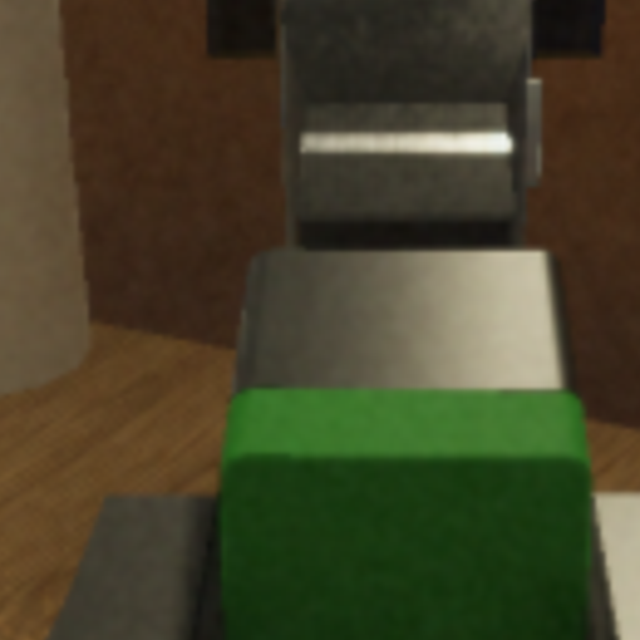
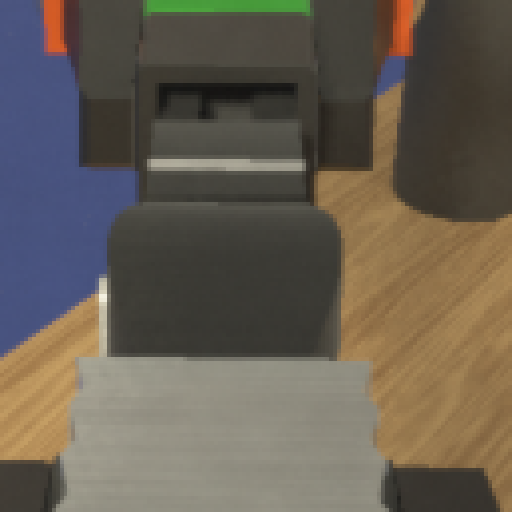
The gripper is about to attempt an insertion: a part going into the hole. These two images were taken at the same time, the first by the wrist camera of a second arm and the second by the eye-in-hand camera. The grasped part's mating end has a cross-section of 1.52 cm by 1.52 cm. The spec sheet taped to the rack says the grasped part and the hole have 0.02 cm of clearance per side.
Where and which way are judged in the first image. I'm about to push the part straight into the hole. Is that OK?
Yes. It's lined up and straight, so push it straight in.
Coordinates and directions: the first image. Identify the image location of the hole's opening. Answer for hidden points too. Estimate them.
[405, 386]
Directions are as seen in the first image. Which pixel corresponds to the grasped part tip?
[405, 314]
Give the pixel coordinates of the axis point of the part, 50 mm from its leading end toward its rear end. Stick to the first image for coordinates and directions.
[405, 62]
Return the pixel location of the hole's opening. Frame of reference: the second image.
[226, 148]
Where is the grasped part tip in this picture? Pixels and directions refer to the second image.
[225, 185]
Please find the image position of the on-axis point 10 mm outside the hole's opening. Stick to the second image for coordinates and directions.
[225, 183]
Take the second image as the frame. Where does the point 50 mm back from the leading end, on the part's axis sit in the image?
[223, 422]
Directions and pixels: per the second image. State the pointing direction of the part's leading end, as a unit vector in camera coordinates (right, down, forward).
[0.03, -0.38, 0.93]
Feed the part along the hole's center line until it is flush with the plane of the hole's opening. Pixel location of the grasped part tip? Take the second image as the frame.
[226, 148]
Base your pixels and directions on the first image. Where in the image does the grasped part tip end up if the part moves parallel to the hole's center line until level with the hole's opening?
[405, 386]
